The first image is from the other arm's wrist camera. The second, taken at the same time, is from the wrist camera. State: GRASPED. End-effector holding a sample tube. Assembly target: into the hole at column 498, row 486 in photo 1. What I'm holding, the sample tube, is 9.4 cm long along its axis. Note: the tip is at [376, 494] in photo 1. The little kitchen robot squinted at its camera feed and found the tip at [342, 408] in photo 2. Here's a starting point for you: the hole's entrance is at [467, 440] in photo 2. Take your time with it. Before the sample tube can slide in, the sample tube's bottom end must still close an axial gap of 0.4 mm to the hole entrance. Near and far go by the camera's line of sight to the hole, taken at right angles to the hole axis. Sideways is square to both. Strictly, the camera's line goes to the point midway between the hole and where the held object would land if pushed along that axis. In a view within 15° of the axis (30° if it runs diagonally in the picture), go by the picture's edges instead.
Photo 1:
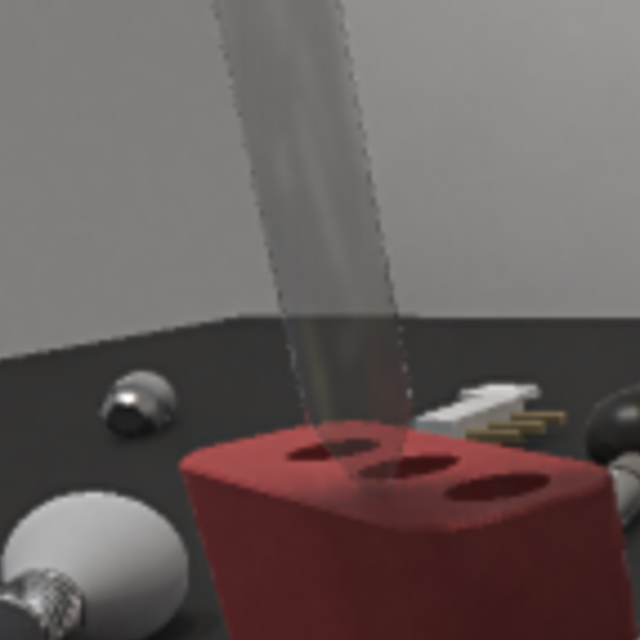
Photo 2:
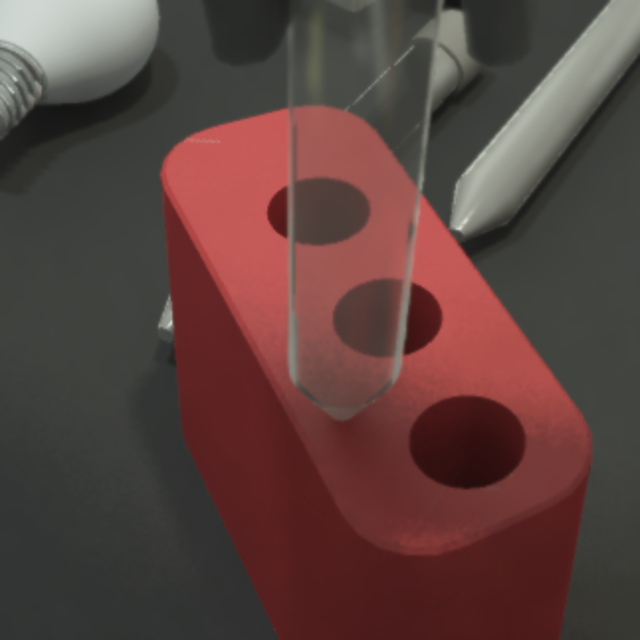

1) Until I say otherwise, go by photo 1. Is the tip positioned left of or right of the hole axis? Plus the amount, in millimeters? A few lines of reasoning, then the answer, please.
Tip at [376, 494], hole at [498, 486]
Gap along the axis ≈ 0.4 mm
Pushed straight in, it lands at [377, 497]
Its miss has a component of 120.1 px left
Scale that way ≈ 8.57 px/mm
Offset = 120.1 / 8.57 = 14.0 mm
Final answer: left, 14.0 mm
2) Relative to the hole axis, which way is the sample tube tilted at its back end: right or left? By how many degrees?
right, 2 degrees
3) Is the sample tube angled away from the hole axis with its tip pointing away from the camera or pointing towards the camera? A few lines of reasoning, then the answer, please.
If it were straight, the sample tube would be seen about 77° from end-on
It's seen about 66° from end-on
Its back end leans 77 - 66 = 11° towards the camera, so its tip points away from the camera
Final answer: away
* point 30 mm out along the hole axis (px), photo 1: [449, 235]
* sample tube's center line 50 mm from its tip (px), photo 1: [286, 48]
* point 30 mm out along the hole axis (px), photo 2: [487, 246]
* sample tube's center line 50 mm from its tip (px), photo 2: [359, 120]
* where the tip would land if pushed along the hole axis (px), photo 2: [342, 411]
